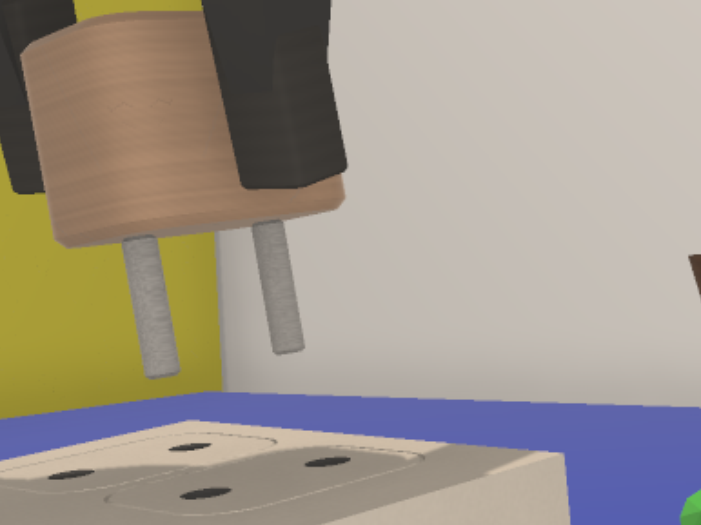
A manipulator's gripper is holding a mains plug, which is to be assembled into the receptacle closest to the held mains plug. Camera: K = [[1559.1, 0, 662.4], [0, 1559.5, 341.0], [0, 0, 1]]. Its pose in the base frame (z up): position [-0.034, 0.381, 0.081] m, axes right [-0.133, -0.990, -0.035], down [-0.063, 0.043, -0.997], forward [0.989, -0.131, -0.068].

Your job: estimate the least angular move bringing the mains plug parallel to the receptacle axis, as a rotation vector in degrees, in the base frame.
[4, -4, 0]
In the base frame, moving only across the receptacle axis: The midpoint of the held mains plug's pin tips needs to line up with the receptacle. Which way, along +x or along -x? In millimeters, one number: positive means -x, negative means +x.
4.0
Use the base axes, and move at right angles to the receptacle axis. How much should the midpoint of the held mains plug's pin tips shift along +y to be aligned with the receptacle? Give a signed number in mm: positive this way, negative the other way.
-3.9
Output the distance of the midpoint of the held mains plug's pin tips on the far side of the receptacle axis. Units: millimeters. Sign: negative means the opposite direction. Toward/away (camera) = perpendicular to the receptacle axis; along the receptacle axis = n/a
4.5
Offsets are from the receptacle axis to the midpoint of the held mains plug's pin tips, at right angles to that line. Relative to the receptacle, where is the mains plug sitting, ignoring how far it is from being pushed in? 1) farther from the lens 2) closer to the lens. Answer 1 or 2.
1
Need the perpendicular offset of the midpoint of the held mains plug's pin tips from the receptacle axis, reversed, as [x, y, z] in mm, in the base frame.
[-4.0, -3.9, 0.0]
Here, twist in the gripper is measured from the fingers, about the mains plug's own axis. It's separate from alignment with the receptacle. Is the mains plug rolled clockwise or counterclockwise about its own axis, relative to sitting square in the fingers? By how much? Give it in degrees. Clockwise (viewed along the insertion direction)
clockwise, 14 degrees
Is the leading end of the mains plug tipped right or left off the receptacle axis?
right
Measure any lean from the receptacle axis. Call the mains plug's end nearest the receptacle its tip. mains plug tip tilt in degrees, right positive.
3
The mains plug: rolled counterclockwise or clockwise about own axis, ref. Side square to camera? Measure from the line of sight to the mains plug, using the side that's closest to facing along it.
counterclockwise
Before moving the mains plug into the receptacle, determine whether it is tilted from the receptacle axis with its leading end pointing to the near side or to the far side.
near side
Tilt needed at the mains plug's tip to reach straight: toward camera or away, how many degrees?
Away, 4°
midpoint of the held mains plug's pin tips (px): (228, 364)
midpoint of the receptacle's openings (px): (268, 477)
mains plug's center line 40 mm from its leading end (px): (175, 59)
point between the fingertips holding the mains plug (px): (174, 182)
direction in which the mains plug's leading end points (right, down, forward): [0.15, 0.99, 0.07]
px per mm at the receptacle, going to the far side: 1.4
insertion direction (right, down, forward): [0.08, 0.99, 0.12]
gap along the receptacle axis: 14.7 mm
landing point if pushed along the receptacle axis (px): (241, 474)
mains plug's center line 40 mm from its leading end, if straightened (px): (192, 55)
